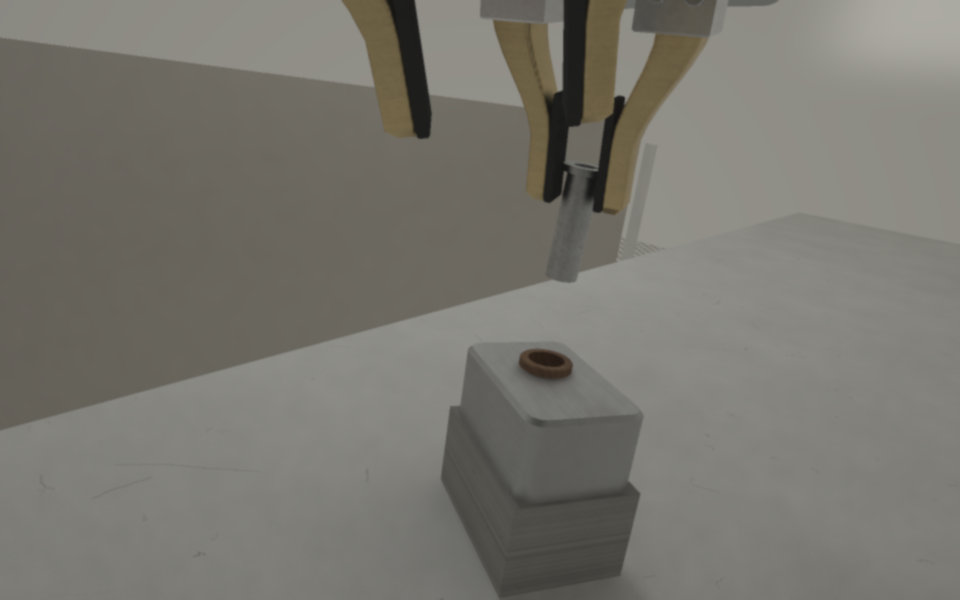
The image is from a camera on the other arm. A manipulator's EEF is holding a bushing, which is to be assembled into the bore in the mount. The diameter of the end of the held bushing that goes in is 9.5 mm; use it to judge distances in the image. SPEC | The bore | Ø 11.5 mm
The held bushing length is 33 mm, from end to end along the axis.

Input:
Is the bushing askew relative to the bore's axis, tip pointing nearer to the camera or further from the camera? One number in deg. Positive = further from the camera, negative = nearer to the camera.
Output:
3
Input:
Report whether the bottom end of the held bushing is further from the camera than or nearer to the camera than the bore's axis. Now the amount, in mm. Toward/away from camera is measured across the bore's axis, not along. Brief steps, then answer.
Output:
Tip at (560, 276), bore at (546, 358)
Gap along the axis ≈ 26.6 mm
Pushed straight in, it lands at (546, 359)
Its miss has a component of 0.1 px nearer to the camera
Scale that way ≈ 1.23 px/mm
Offset = 0.1 / 1.23 = 0.1 mm
So: 0.1 mm nearer
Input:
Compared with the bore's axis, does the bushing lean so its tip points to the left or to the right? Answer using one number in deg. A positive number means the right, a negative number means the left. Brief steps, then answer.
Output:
Tip at (560, 276)
30 mm back along its center line: (583, 176)
If it were straight, that would be at (579, 174)
The difference has a component of 4.7 px to the right
At about 3.61 px/mm, that's 4.7 / 3.61 = 1.3 mm
Its tail end leans asin(1.3 / 30) = 2° that way, so its tip points to the left
So: -2
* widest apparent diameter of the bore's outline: 37 px
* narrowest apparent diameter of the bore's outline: 14 px
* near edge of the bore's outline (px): (545, 366)
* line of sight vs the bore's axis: 68°
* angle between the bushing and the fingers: 9°
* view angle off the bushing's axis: 72°
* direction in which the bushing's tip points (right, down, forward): [-0.16, 0.92, 0.37]
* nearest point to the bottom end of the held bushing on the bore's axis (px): (561, 276)
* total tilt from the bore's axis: 4°
